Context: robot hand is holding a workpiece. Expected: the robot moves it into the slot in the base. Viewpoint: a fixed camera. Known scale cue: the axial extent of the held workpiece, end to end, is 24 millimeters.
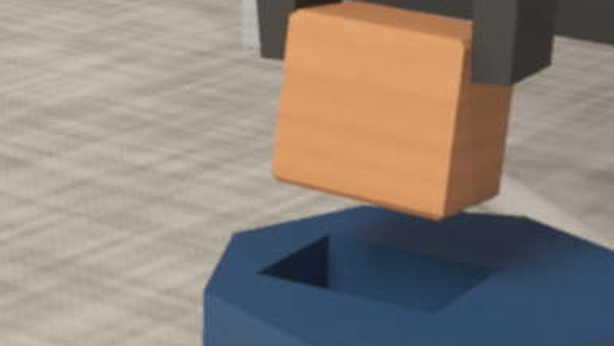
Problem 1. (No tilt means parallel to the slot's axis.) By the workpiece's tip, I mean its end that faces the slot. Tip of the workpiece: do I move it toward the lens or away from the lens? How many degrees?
Away from the lens, 5°

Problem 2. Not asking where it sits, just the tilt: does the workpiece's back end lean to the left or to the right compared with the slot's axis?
right

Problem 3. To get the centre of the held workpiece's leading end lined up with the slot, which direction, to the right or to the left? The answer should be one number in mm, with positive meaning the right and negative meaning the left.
-1
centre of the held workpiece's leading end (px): (385, 191)
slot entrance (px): (378, 271)
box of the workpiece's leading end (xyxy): [279, 164, 489, 220]
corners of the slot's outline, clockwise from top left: (255, 273), (329, 233), (500, 269), (433, 314)
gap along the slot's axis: 12 mm
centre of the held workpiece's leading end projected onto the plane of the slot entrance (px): (382, 273)
